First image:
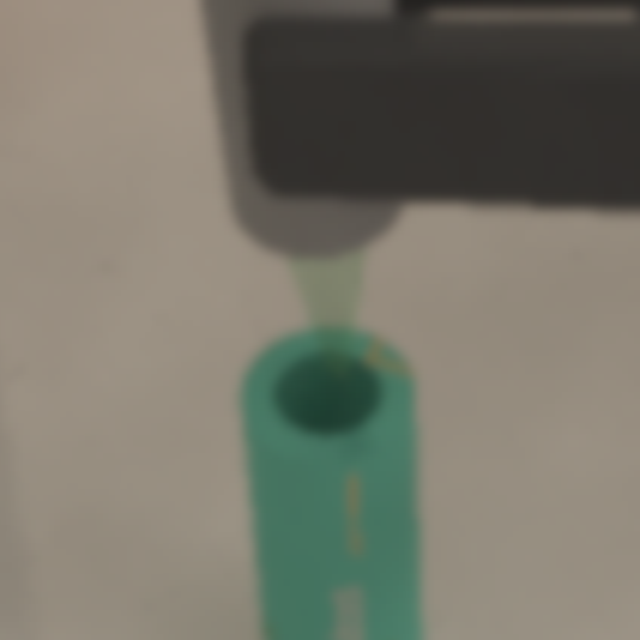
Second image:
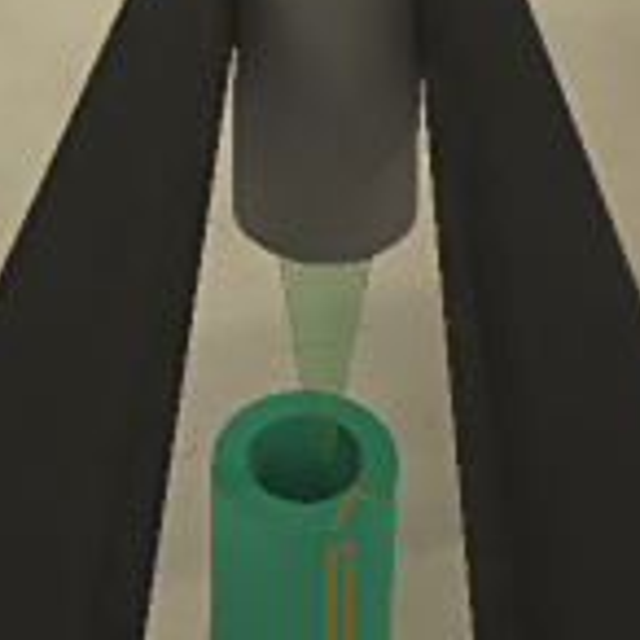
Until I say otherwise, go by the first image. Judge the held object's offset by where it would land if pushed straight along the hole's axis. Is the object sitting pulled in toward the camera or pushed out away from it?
Pushed out away from the camera, 1.4 mm.
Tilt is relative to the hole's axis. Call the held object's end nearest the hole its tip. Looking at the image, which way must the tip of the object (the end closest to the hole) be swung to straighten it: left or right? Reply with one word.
left
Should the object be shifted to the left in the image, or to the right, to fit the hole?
It should be shifted to the left.
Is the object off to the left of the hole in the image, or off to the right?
It's off to the right.
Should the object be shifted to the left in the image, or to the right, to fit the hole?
It should be shifted to the left.
